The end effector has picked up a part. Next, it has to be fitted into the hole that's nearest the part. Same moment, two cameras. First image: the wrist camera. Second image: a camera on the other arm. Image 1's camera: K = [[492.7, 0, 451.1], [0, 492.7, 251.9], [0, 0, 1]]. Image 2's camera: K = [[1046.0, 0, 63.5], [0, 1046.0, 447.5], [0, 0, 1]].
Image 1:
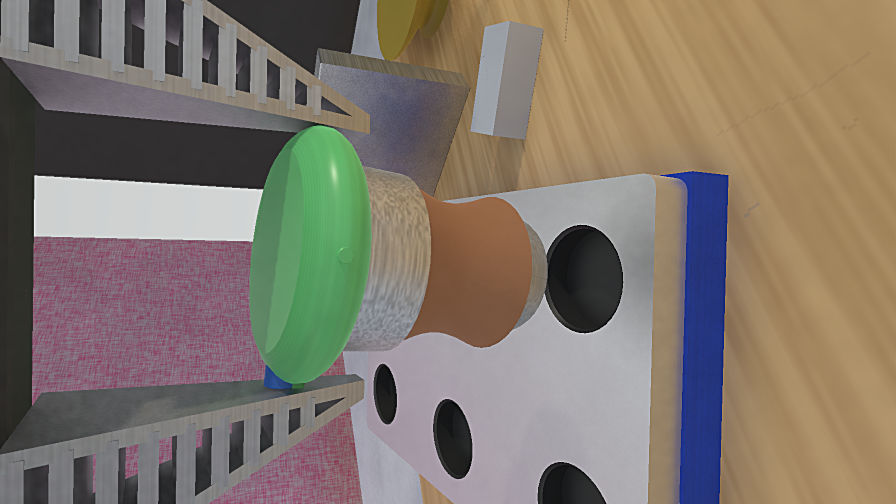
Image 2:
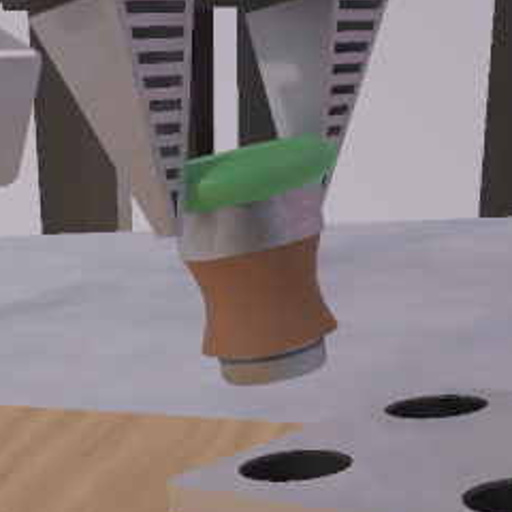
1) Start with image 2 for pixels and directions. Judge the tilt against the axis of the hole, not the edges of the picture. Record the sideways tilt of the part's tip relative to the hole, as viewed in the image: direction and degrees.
Right, 5°

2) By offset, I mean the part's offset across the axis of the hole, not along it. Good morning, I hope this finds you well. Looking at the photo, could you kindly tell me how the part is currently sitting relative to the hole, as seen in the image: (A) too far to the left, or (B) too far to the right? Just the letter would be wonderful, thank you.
A

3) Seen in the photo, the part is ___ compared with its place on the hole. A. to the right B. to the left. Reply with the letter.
B

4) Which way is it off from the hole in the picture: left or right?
Left

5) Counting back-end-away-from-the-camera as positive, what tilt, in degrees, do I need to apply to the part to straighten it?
3 degrees

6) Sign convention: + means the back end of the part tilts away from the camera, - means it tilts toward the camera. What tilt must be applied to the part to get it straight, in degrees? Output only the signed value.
+3
